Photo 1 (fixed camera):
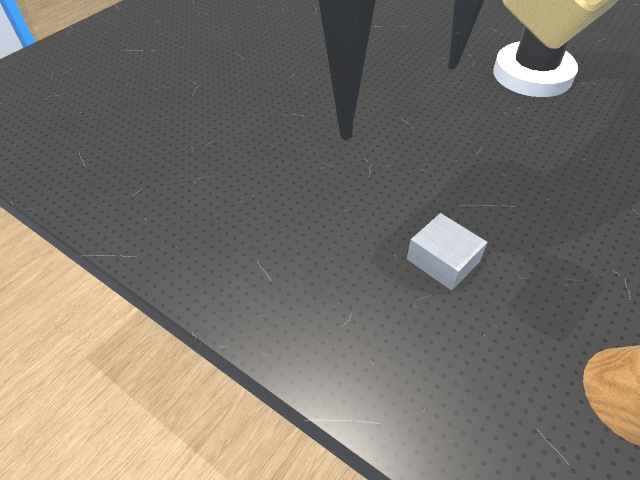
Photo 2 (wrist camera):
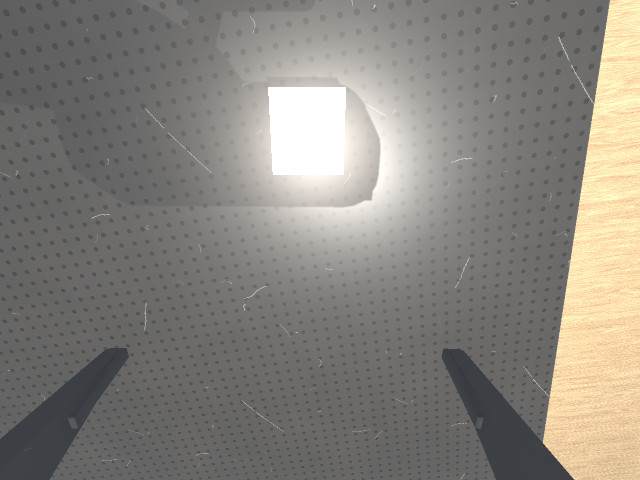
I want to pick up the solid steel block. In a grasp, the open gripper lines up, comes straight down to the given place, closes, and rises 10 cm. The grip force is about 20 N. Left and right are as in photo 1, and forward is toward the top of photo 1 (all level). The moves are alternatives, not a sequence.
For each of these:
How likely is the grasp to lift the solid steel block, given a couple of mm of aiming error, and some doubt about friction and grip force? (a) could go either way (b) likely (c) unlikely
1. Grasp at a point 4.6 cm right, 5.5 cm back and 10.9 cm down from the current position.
b
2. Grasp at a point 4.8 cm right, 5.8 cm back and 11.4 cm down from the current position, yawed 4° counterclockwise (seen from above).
b
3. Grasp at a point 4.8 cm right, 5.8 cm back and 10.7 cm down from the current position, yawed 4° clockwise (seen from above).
b
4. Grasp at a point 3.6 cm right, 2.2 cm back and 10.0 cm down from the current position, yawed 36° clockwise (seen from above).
c
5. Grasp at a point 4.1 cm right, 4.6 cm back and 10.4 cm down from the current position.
b
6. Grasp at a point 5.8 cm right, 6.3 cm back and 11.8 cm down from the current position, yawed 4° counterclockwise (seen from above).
a
